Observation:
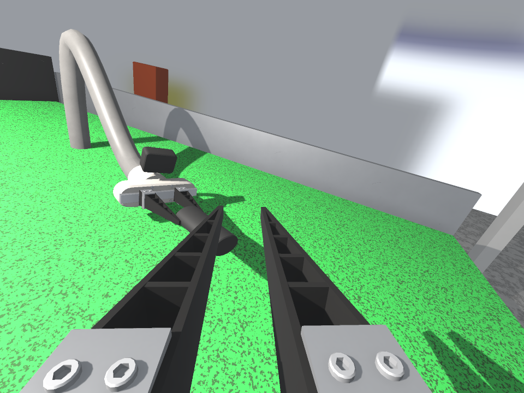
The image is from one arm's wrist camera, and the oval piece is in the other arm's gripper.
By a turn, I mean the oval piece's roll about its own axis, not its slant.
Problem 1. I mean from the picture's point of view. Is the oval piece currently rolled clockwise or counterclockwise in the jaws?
counterclockwise
